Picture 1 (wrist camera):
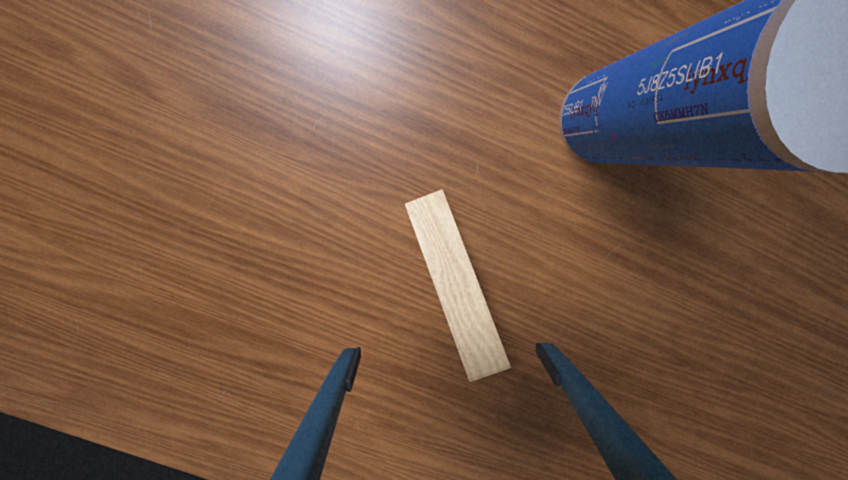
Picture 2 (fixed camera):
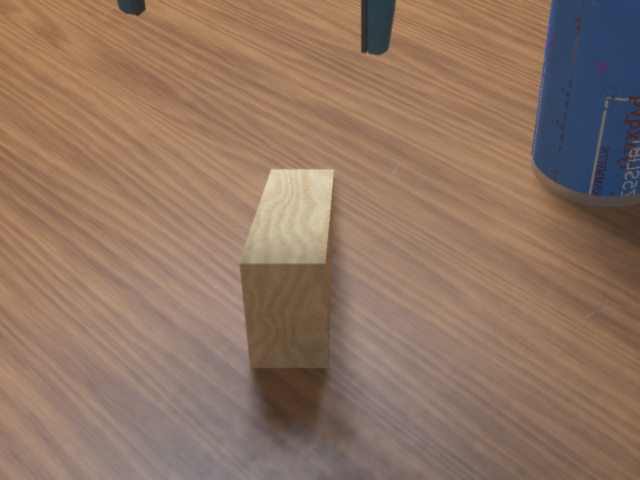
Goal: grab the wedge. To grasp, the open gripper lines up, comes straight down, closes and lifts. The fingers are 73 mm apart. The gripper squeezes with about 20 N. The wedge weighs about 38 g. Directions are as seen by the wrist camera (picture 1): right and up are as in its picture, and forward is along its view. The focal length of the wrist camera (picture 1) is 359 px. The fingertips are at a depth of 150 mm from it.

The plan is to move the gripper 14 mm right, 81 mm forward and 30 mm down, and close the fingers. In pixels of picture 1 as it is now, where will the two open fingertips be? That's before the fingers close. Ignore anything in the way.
(405, 359) and (518, 356)

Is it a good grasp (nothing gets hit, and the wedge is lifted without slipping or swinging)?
No
